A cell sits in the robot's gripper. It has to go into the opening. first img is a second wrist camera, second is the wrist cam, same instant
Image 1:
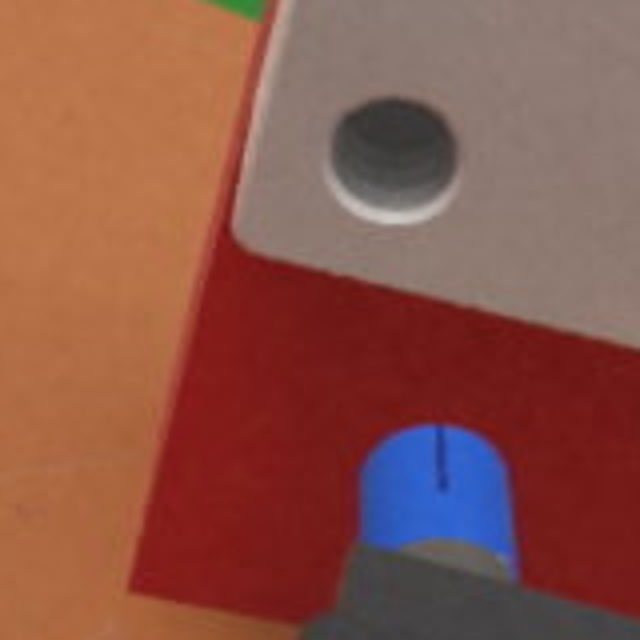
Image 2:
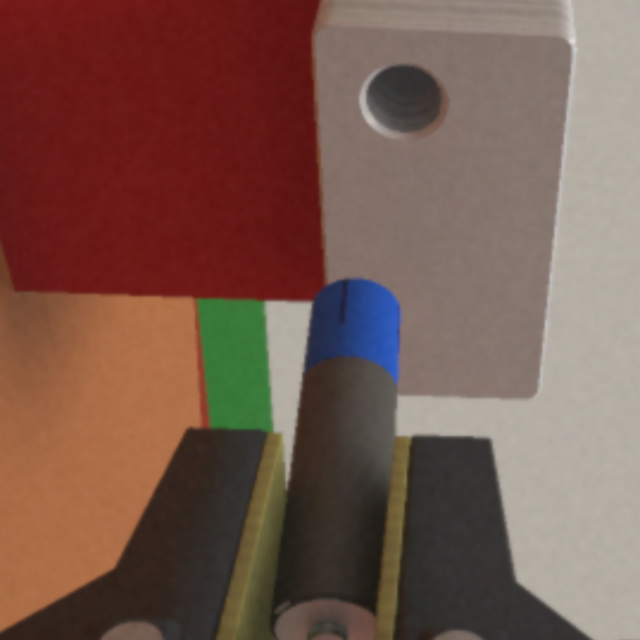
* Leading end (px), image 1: (433, 483)
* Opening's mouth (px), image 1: (394, 160)
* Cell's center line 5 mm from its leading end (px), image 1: (435, 524)
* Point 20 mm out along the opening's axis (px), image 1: (389, 277)
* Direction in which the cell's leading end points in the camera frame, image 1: [-0.15, -0.55, 0.82]
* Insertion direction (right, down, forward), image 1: [-0.12, -0.58, 0.81]
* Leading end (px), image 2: (356, 310)
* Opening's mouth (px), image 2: (404, 102)
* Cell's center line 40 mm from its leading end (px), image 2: (331, 593)
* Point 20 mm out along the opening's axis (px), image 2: (394, 178)
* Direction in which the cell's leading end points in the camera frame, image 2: [-0.04, -0.66, 0.75]
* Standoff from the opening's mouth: 41.6 mm
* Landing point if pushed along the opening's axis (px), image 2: (382, 129)
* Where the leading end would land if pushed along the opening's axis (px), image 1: (435, 204)

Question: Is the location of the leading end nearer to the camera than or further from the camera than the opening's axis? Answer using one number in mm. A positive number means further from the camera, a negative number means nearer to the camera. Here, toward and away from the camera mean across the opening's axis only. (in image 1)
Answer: +4.2

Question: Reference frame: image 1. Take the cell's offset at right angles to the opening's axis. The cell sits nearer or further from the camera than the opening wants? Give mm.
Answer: Further, 4.2 mm.
